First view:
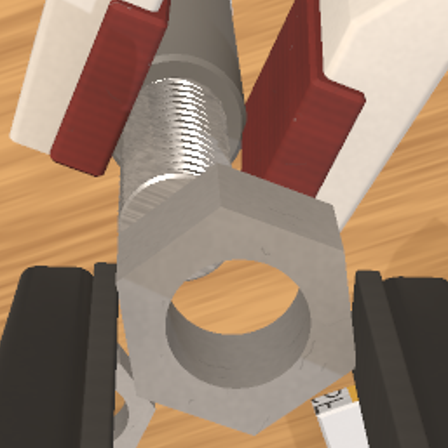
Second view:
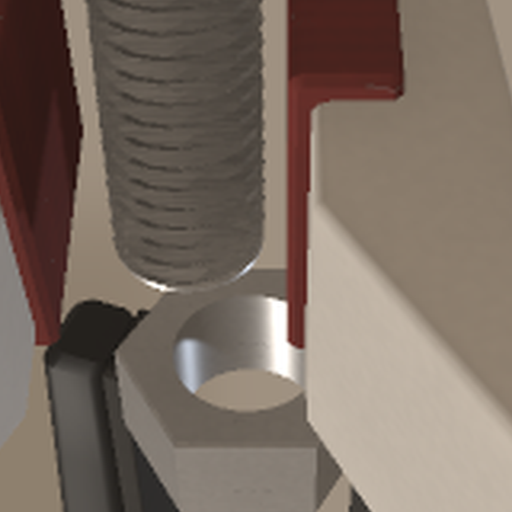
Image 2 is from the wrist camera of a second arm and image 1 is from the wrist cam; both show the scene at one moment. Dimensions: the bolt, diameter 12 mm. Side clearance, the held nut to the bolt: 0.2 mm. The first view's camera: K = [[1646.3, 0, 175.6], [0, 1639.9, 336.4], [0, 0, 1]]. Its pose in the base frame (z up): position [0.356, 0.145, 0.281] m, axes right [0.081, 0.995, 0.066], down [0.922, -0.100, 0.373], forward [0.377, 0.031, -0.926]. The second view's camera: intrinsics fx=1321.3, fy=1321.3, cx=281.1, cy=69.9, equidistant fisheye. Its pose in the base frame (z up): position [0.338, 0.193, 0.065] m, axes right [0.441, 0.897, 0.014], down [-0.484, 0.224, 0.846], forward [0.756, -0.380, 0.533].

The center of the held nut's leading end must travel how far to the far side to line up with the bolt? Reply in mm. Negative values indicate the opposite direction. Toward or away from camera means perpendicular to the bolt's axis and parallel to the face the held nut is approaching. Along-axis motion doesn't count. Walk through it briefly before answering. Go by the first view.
The first view: leading end at (233, 274), bolt at (177, 229)
The second view: leading end at (247, 351), bolt at (189, 240)
Let g be the gap along the axis, d the offset away from the first view's camera, and s the offset to the right in the first view
s ≈ 4.9 mm
In the first view it looks 4.2 mm out along the axis: 0.4 g + 0.91 d - 0.03 s = 4.2
In the second view it looks 9.5 mm out along the axis: 0.7 g - 0.61 d + 0.37 s = 9.5
Solving: g = 10.9 mm, d = 0.0 mm
Answer: 0.0

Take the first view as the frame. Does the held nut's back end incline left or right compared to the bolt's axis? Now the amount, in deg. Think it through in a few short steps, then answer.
Leading end at (233, 274)
10 mm back along its center line: (238, 324)
If it were straight, that would be at (238, 324)
The difference has a component of 0.0 px left
At about 11.76 px/mm, that's 0.0 / 11.76 = 0.0 mm
Its back end leans asin(0.0 / 10) = 0° that way
Answer: 0 degrees

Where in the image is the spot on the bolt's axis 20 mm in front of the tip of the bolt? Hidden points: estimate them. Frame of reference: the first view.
(180, 324)

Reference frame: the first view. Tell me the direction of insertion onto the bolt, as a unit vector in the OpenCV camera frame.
[-0.01, -0.46, 0.89]

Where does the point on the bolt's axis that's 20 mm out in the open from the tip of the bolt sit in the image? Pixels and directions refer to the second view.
(200, 395)

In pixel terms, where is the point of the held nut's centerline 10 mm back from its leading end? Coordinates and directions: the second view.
(249, 422)

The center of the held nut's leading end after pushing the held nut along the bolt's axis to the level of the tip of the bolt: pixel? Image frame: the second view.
(244, 260)

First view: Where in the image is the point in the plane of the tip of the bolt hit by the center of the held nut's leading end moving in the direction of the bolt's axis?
(228, 225)
